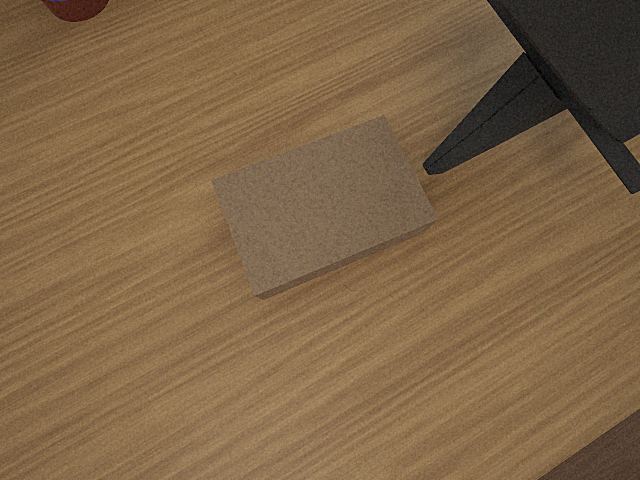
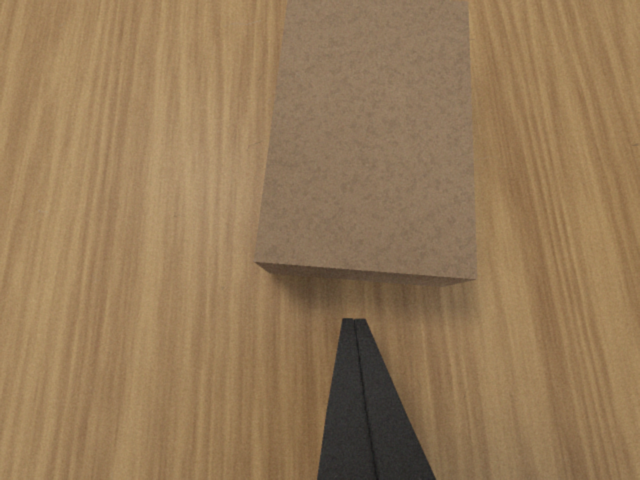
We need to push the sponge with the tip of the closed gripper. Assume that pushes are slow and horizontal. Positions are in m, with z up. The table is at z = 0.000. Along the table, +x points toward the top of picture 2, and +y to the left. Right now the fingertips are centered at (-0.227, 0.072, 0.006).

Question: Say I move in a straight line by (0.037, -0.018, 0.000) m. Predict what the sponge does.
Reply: It slides, and turns counterclockwise by about 10° (seen from above).
